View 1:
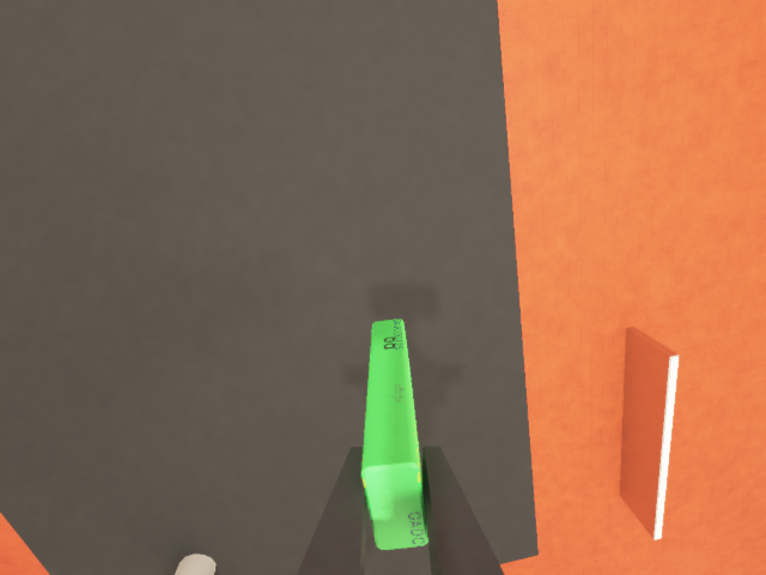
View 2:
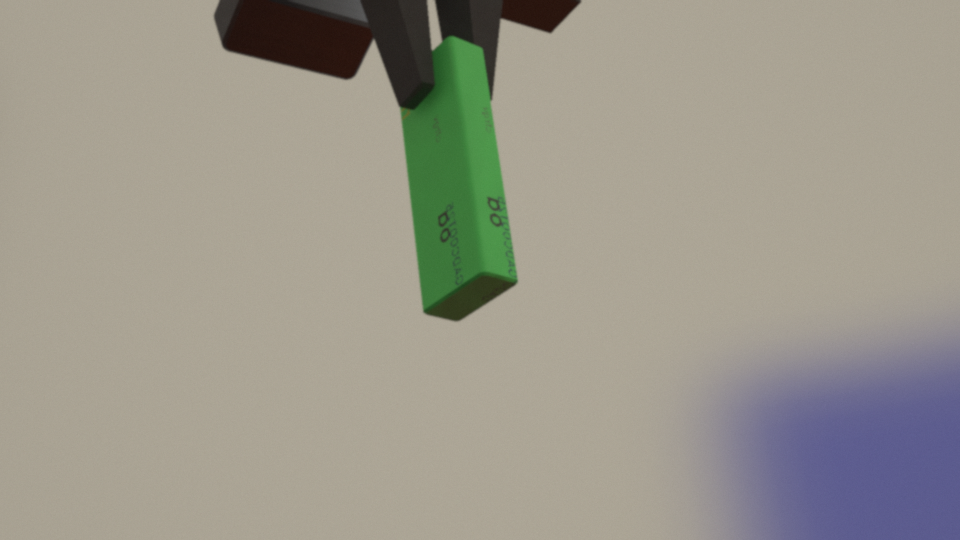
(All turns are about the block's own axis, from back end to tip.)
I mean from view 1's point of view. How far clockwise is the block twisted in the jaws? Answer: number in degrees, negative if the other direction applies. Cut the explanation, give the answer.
-8
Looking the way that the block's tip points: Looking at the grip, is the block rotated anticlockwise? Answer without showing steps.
Yes
